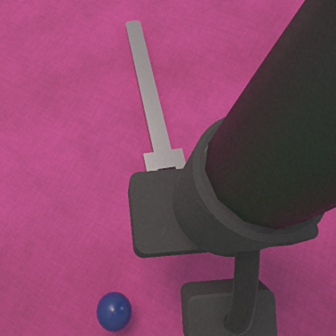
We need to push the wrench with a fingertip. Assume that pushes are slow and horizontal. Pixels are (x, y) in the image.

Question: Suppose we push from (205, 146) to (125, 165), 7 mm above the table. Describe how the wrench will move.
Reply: It slides, and turns clockwise by about 30° (seen from above).

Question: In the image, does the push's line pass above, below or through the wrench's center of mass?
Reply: Below it

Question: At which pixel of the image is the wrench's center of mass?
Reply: (151, 105)

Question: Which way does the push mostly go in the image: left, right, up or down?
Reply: left
